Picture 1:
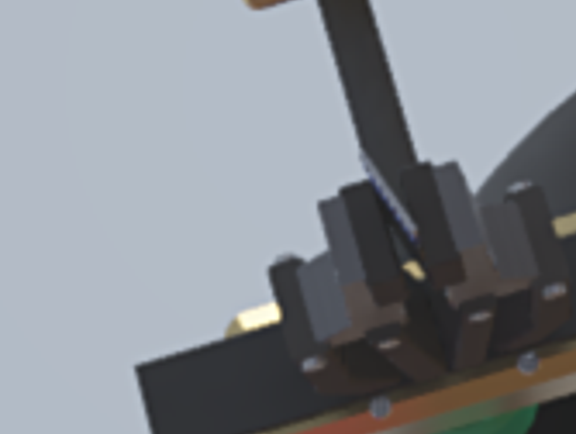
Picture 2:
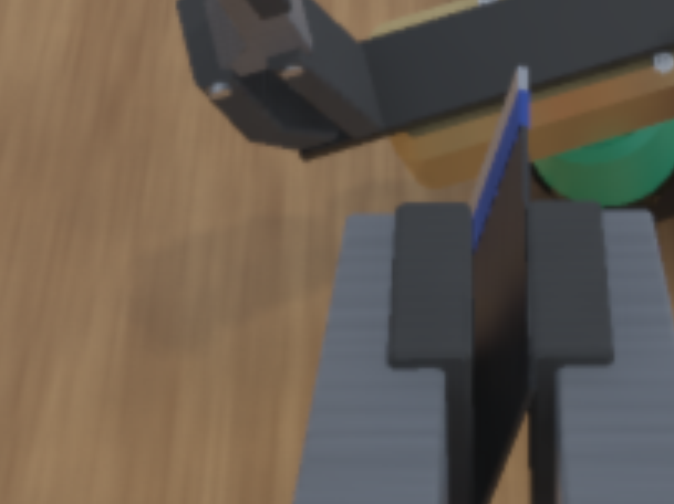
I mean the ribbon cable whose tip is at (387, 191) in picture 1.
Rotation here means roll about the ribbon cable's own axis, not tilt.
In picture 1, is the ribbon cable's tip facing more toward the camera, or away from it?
toward
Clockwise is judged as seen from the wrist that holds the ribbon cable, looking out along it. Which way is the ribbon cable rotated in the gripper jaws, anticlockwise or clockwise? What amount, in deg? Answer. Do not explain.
clockwise, 17°
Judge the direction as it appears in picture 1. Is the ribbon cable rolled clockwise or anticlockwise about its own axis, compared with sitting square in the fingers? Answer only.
anticlockwise
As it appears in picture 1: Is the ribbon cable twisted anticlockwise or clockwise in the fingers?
anticlockwise
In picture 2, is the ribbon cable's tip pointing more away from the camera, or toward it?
away
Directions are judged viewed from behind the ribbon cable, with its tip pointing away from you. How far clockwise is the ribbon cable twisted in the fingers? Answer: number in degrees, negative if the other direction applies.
17
